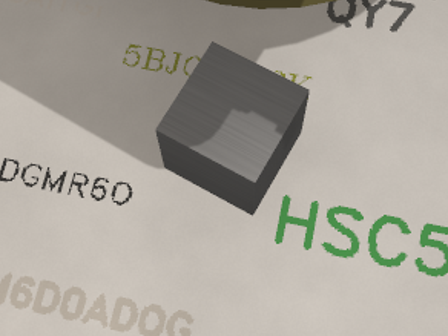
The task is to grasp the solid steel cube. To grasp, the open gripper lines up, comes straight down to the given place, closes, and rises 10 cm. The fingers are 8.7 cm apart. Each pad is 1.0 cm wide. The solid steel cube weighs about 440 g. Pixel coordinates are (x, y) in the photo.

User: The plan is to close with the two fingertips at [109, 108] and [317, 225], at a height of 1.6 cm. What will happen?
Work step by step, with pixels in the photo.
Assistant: Way in: clear.
The fingers overlap it by 2.2 cm from their tips.
Width at the pads: 3.7 cm
Once gripped, the pads press on it head-on.
Weight: about 440 g
Center of mass: [233, 131], 1.7 cm horizontally from the middle of where it's gripped
The pads can hold that.
Answer: It's held firmly, and lifts cleanly.
